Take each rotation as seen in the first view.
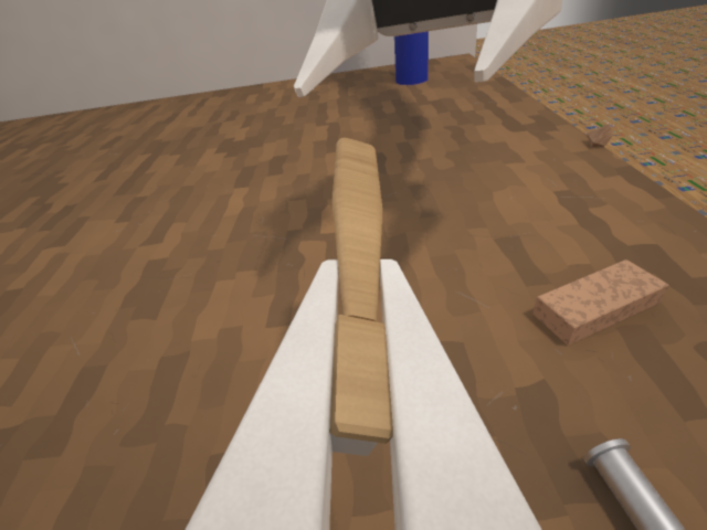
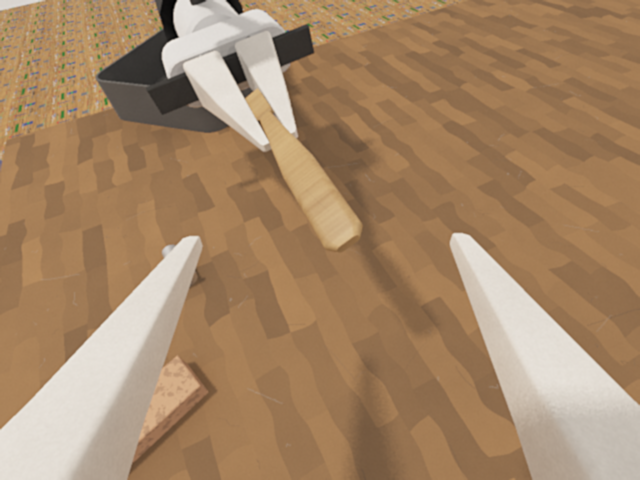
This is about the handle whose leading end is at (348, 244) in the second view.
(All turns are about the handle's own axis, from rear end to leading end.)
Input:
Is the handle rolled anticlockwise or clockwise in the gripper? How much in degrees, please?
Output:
18° clockwise

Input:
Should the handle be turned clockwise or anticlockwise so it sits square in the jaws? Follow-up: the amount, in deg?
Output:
18° anticlockwise
